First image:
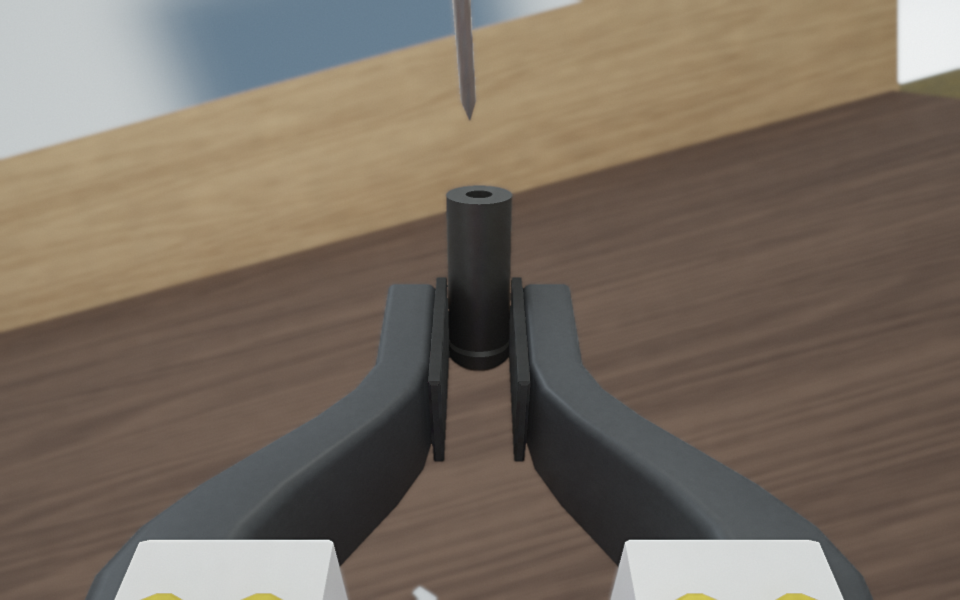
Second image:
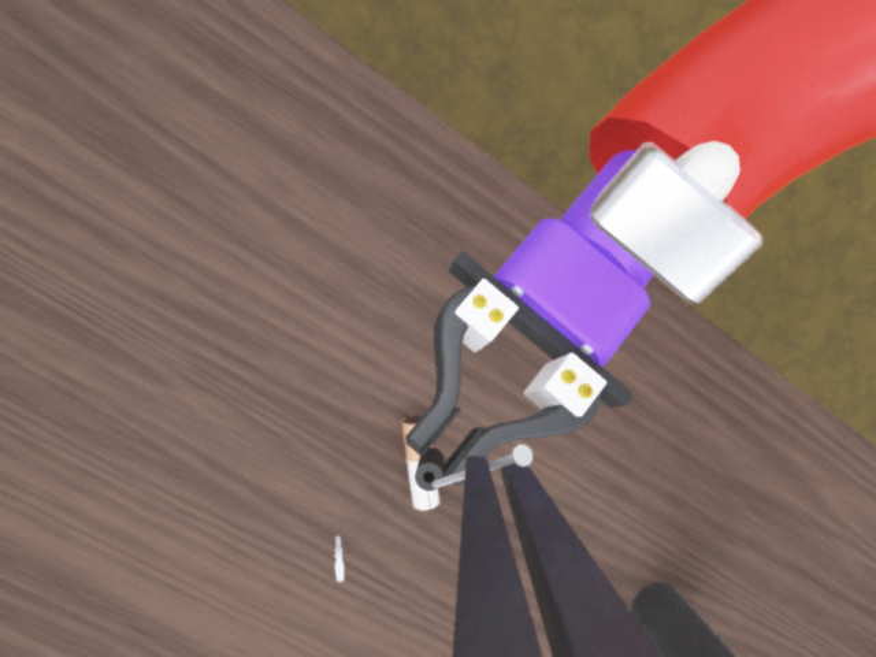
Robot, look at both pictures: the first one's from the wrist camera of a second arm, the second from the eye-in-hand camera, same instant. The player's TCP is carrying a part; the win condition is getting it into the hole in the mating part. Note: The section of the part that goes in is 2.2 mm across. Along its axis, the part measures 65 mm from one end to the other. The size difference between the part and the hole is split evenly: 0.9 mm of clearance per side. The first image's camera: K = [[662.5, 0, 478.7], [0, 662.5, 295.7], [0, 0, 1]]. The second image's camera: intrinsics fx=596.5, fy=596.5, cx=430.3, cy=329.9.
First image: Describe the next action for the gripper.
Tilt the part's rear end 3 deg to the right and 28 deg further from the camera, pivoting on its leading end. Move the part 1.3 mm to the right and 1.0 mm further from the camera. Then slide it straight in.
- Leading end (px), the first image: (469, 120)
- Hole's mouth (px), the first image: (479, 194)
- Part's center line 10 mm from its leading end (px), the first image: (465, 55)
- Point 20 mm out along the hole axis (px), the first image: (479, 47)
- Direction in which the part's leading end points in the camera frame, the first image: [0.05, 0.59, 0.80]
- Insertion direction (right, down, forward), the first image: [0.00, 0.90, 0.43]
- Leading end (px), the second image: (432, 485)
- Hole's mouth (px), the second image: (428, 477)
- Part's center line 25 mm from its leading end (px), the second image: (459, 476)
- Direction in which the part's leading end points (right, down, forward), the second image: [-0.31, 0.34, 0.89]
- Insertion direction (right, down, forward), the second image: [0.04, 0.00, 1.00]
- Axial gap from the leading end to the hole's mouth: 10.7 mm
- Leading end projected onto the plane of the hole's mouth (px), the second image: (433, 477)
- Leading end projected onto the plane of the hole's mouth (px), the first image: (470, 196)
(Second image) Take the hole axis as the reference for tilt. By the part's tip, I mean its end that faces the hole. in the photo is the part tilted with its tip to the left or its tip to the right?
left
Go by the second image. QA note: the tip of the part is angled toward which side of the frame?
Left
